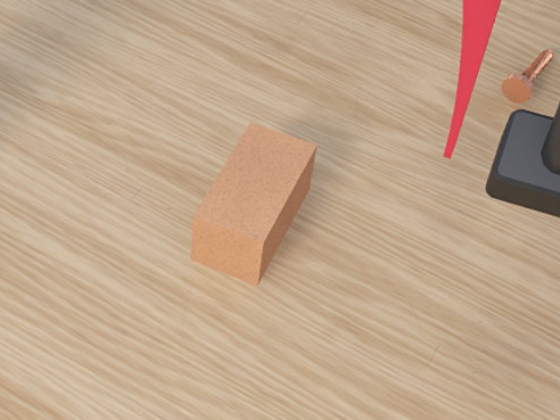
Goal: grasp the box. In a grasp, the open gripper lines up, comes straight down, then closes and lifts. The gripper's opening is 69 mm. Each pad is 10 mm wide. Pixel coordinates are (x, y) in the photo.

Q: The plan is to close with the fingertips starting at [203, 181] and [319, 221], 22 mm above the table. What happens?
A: It's held firmly, and lifts cleanly.
